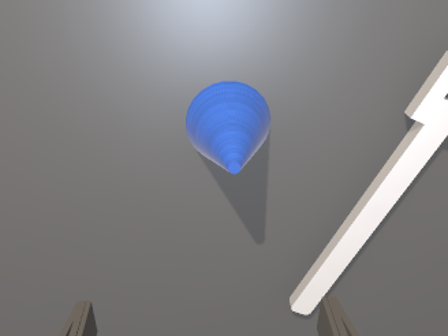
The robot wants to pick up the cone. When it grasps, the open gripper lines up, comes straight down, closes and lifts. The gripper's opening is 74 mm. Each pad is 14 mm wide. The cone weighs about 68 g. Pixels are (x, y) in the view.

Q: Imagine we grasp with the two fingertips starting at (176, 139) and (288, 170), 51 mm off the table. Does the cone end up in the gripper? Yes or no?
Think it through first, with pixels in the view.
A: Way in: clear.
The fingers overlap it by 18 mm from their tips.
Width at the pads: 20 mm
Once gripped, the pads press on it about 20° from head-on.
Weight: about 68 g
Center of mass: (229, 134), 0 mm horizontally from the middle of where it's gripped
The pads can hold that.
Answer: Yes
